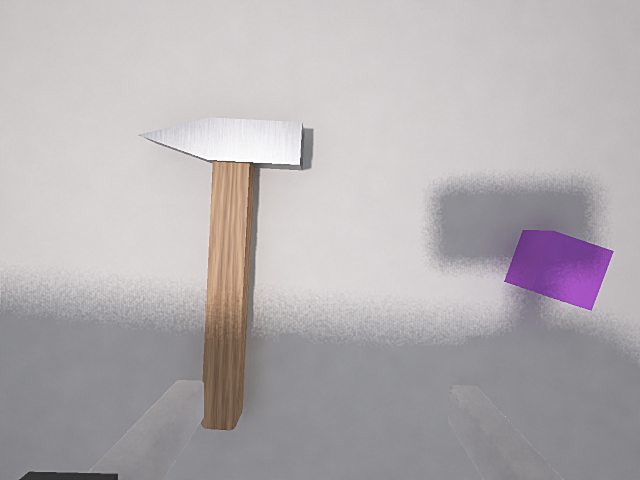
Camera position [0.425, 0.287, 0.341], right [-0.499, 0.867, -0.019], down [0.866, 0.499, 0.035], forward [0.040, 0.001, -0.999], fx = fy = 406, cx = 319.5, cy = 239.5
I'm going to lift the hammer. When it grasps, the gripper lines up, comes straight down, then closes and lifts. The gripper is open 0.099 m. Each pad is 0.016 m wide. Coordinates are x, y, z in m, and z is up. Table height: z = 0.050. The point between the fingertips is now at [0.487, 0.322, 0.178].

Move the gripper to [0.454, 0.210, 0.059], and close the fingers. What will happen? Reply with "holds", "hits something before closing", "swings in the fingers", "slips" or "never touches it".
swings in the fingers

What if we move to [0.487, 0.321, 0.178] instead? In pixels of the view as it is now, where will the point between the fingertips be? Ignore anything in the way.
[324, 401]

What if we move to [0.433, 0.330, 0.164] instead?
[403, 292]
